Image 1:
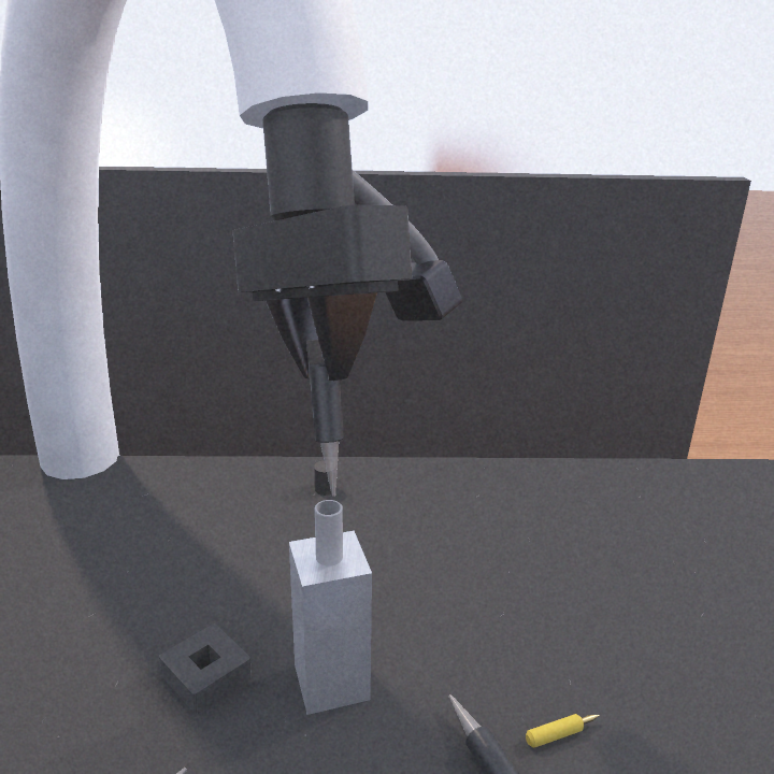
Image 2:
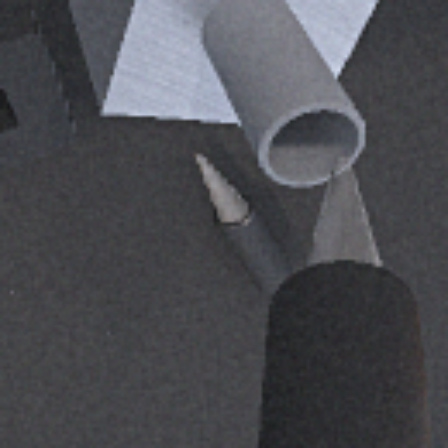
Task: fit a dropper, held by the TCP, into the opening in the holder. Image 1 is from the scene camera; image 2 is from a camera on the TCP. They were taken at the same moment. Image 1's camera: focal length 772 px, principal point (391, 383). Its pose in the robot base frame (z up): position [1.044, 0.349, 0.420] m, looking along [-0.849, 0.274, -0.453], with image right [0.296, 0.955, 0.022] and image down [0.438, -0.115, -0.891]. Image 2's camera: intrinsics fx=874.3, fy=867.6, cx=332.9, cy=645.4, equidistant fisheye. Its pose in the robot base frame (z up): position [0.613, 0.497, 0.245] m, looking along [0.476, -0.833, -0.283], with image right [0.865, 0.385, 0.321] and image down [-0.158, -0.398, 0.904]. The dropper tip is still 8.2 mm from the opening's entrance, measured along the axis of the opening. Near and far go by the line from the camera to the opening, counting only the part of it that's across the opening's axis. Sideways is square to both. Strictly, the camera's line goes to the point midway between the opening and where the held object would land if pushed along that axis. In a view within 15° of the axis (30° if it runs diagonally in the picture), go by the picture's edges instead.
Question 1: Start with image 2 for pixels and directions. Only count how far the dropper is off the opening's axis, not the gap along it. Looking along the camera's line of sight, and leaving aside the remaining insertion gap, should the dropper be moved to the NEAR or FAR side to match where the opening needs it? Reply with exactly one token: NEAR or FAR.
FAR

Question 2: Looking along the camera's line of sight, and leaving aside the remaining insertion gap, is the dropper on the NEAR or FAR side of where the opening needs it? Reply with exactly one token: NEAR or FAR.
NEAR

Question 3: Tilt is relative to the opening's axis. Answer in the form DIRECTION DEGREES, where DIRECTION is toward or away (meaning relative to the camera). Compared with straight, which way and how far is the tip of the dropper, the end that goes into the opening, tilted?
away 16

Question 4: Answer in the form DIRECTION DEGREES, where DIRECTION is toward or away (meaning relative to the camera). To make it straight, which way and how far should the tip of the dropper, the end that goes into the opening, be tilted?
toward 16

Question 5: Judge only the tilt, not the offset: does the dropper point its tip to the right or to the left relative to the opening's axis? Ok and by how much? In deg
right, 14°

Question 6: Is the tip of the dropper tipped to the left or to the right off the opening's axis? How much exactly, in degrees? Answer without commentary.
right, 14°

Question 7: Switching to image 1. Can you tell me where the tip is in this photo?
(333, 495)

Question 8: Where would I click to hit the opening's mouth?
(328, 507)

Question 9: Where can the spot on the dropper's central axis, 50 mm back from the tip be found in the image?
(327, 412)

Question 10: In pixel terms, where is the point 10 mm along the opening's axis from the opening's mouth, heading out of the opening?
(328, 493)

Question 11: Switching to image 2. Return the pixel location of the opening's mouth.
(313, 147)

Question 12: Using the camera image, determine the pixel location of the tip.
(342, 163)

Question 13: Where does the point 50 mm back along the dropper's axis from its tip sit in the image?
(344, 418)

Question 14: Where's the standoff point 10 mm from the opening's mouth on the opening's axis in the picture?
(335, 187)

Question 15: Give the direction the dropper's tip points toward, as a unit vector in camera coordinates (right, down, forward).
[0.00, -0.89, 0.45]

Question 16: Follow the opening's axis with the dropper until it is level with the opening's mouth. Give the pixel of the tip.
(323, 130)

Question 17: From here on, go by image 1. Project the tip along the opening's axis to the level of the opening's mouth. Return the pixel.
(333, 507)

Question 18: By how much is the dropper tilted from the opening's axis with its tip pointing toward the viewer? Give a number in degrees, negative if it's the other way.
21

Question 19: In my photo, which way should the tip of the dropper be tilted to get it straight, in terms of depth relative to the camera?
Away from the camera

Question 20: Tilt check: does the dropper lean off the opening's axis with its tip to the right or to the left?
right

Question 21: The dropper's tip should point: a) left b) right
a
